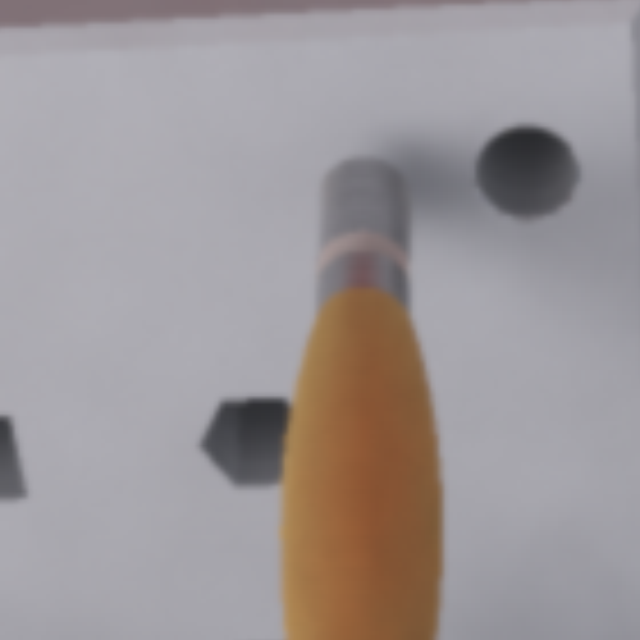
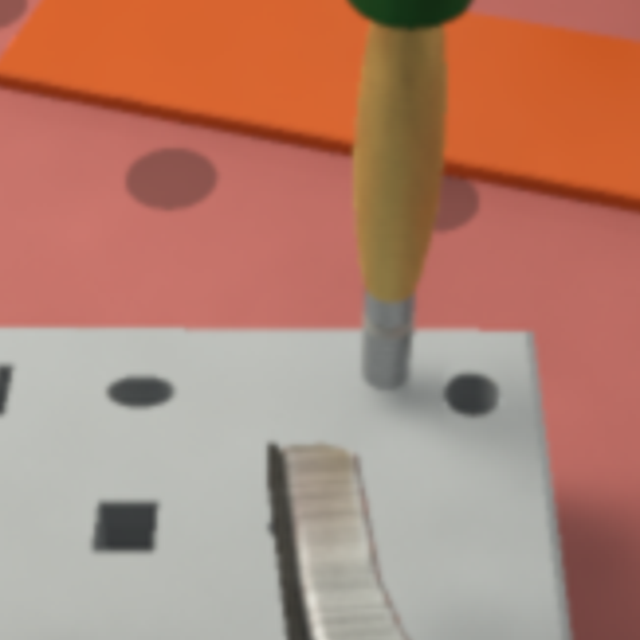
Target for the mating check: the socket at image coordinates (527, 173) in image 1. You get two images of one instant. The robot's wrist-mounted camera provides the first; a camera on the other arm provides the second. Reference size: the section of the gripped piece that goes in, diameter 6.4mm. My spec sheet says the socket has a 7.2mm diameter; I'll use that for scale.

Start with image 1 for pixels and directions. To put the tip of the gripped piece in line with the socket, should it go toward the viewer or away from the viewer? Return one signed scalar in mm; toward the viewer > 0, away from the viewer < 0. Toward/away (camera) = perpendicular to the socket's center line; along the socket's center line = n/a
-0.2

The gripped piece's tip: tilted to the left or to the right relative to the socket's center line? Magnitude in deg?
0°

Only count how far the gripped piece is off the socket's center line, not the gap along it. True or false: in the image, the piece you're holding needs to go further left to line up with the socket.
False

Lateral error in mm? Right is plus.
-11.4 mm

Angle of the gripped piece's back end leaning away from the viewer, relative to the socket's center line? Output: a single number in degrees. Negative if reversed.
1
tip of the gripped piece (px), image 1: x=364, y=195
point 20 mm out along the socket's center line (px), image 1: x=537, y=323
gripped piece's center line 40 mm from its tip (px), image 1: x=362, y=541
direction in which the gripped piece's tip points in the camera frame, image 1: [-0.10, -0.68, 0.73]
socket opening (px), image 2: x=472, y=394
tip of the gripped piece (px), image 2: x=385, y=372
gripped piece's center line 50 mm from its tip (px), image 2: x=404, y=61
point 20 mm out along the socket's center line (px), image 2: x=486, y=287
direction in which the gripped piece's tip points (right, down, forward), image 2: [0.01, 0.64, 0.77]
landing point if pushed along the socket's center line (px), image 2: x=384, y=388
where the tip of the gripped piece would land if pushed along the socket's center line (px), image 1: x=365, y=172
